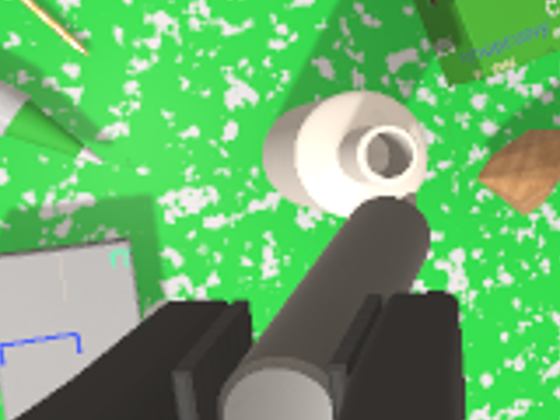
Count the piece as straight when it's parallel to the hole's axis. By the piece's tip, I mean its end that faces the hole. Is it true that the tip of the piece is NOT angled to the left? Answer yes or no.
yes
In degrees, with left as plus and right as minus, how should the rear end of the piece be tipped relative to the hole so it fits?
-21°
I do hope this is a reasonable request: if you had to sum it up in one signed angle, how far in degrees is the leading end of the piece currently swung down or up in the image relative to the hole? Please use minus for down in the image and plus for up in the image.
+14°
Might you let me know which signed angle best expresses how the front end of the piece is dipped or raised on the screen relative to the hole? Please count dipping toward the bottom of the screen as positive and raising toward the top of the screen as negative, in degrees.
-14°
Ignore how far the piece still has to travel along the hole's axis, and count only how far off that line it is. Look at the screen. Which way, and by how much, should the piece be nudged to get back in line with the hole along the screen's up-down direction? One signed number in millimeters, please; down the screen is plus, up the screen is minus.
-7.7 mm
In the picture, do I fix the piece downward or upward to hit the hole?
Fix it upward in the picture.
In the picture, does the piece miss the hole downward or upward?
It misses downward in the picture.
